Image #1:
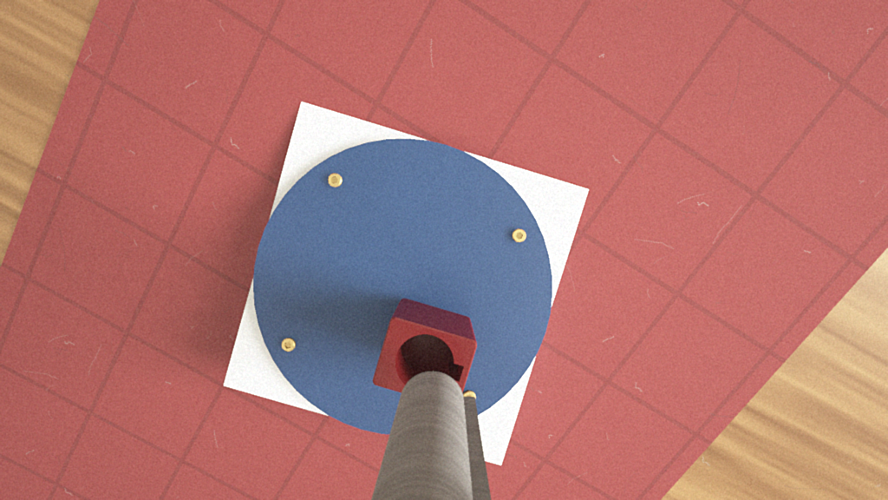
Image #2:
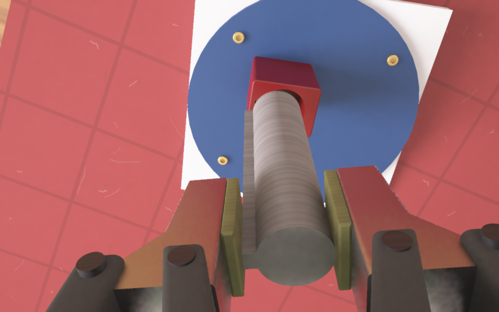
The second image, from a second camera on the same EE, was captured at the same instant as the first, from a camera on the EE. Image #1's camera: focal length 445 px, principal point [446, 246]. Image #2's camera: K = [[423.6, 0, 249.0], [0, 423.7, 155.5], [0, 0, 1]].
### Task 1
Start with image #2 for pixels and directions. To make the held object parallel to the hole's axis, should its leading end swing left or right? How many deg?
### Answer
Right, 1°
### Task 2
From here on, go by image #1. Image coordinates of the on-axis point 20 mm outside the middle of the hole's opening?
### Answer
[421, 391]
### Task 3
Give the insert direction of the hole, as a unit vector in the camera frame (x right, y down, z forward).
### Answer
[-0.01, -0.06, 1.00]
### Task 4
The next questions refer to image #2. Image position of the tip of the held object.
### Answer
[276, 113]
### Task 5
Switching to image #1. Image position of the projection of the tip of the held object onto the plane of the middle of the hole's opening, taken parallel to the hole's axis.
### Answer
[433, 382]
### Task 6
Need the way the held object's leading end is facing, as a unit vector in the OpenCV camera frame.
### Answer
[0.00, -0.04, 1.00]
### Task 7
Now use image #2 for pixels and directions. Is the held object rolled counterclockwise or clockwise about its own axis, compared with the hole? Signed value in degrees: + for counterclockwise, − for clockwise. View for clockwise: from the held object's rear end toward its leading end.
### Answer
14
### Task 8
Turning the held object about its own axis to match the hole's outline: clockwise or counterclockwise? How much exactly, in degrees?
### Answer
Clockwise, 14°
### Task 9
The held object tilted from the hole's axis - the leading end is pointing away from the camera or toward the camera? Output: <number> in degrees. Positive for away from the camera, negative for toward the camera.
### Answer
-1
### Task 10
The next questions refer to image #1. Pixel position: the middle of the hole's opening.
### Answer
[424, 363]
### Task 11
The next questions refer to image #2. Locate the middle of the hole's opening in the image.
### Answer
[282, 110]
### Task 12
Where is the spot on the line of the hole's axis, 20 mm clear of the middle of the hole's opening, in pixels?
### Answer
[286, 134]
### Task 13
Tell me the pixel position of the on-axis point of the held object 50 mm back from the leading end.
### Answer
[288, 202]
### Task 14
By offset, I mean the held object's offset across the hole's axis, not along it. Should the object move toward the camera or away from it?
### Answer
away
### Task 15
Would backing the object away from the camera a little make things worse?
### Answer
No
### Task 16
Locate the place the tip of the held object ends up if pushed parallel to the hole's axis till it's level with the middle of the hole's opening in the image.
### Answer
[274, 97]
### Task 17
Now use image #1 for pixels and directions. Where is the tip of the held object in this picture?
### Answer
[431, 403]
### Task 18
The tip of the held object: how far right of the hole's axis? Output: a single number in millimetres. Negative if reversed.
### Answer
3
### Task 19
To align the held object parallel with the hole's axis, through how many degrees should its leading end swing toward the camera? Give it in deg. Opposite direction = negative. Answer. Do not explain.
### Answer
1
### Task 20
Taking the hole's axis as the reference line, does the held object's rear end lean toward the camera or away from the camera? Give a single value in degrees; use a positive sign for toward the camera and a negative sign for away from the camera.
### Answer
1
